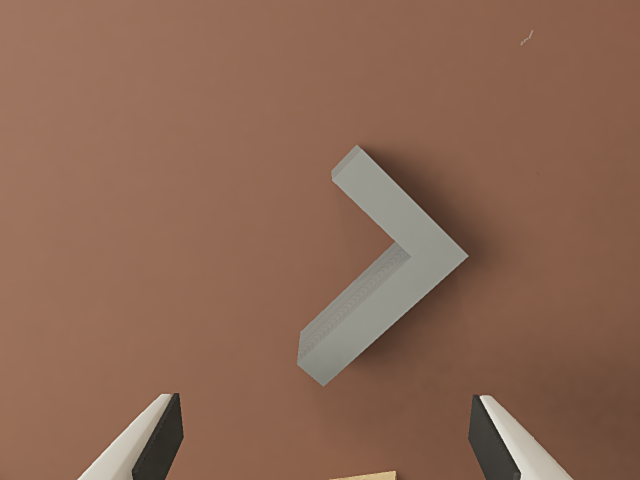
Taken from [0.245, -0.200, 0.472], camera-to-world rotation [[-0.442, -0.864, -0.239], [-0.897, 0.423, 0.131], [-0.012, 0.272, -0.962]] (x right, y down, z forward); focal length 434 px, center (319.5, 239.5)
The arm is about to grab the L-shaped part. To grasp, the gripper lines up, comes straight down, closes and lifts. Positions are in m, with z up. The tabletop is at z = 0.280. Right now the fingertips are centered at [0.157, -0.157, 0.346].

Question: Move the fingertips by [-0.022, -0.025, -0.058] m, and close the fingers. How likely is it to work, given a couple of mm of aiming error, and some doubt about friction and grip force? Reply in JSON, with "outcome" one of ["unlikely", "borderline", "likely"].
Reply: {"outcome": "likely"}

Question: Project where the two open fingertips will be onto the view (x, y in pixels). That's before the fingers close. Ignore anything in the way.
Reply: [289, 350] and [496, 351]

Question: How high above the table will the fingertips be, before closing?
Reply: 0.008 m
